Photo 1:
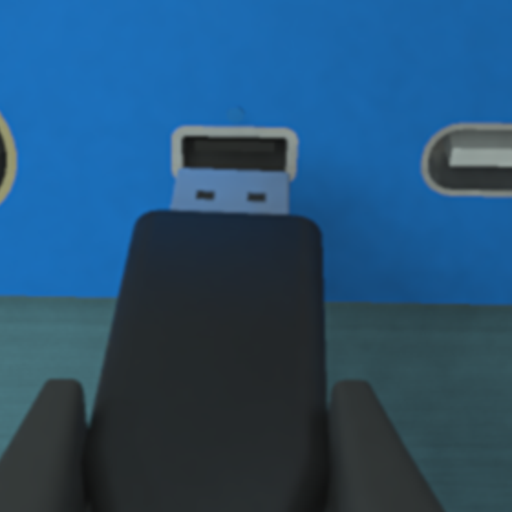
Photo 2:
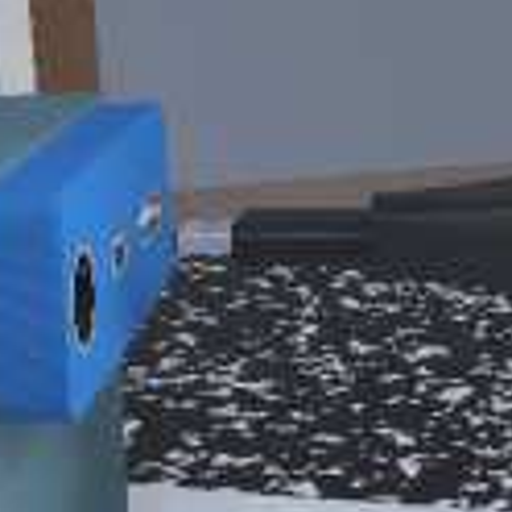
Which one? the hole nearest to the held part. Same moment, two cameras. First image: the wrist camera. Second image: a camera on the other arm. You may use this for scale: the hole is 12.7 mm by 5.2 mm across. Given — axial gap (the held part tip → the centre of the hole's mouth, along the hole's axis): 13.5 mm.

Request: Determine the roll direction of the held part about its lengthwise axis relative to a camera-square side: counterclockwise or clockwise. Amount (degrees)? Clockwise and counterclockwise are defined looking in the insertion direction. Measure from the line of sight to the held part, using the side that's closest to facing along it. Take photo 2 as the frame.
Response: Unclear from this view: probably between 16 degrees clockwise and 17 degrees counterclockwise. A closer look or another angle would help.
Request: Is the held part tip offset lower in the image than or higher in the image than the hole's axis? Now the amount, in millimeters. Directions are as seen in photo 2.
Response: higher, 3 mm
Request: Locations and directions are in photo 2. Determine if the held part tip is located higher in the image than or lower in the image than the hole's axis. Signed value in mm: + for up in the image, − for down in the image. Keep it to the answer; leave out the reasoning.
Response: 3
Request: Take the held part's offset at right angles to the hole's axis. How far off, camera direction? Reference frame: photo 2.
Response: 1 mm too close to the camera.
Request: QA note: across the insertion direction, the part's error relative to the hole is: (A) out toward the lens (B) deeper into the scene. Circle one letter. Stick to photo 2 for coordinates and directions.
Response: A
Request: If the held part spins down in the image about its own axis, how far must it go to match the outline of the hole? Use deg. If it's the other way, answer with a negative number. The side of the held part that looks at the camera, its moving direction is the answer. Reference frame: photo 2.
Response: 0
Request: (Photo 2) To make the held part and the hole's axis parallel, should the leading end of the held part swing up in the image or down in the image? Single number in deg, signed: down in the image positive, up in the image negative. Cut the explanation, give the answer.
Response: 0
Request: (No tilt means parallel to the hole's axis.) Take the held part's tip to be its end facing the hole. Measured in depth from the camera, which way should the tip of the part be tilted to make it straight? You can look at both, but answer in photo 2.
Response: Toward the camera
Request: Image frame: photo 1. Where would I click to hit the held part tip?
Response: [233, 188]
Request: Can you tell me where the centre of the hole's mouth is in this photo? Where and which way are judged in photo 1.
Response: [234, 156]
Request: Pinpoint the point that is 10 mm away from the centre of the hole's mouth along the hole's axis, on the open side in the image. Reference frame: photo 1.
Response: [233, 198]
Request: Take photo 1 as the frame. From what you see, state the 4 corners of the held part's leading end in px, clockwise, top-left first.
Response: [177, 167], [289, 171], [287, 208], [178, 204]
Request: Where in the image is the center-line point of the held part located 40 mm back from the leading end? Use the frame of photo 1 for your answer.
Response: [209, 439]
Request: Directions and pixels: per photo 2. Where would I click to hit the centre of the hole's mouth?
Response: [120, 253]
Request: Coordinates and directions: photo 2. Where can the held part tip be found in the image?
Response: [182, 237]
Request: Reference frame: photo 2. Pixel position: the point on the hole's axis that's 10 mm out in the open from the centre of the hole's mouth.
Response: [166, 253]
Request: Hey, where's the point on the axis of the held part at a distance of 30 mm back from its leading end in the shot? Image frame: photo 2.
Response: [323, 236]
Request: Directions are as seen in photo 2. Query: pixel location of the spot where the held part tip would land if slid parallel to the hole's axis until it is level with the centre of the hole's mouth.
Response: [119, 238]
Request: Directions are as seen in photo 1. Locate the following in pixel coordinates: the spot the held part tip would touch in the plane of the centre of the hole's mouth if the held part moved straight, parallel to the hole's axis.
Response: [233, 130]
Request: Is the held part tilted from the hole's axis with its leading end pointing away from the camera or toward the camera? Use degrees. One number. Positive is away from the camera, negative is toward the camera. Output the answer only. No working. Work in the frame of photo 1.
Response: 0
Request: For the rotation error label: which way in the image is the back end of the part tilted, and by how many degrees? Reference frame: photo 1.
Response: Left, 2°
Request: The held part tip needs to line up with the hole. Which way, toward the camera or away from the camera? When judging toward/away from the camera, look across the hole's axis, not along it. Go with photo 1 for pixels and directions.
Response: away
